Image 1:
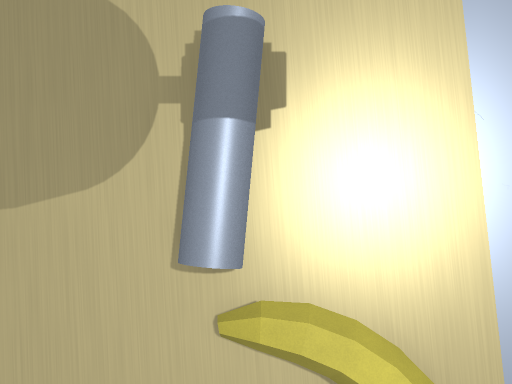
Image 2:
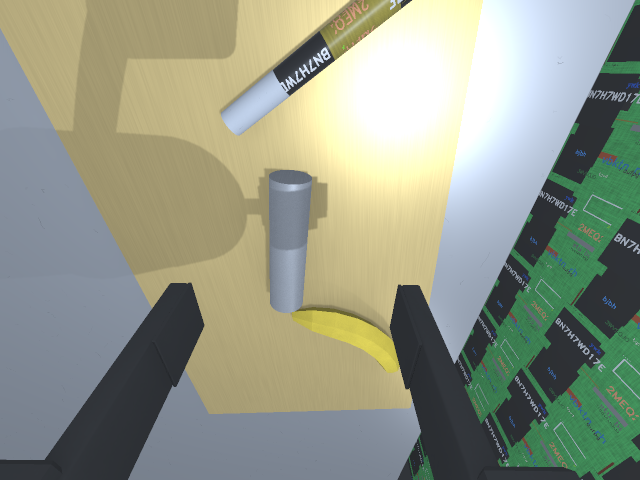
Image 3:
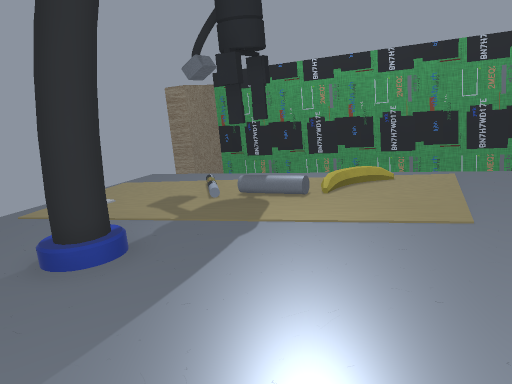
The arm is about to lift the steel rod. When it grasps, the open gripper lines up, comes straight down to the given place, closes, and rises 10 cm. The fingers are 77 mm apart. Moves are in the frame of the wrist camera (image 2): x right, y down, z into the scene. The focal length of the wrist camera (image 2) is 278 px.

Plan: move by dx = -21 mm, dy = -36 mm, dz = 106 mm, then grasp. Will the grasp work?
Yes

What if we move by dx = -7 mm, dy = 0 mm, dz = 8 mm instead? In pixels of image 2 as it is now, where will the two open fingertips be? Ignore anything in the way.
(191, 300) and (372, 302)

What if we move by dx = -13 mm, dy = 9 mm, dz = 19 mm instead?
(188, 316) and (355, 317)

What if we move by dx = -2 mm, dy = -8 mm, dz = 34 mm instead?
(224, 273) and (372, 274)

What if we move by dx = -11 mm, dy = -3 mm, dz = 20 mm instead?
(194, 288) and (358, 290)
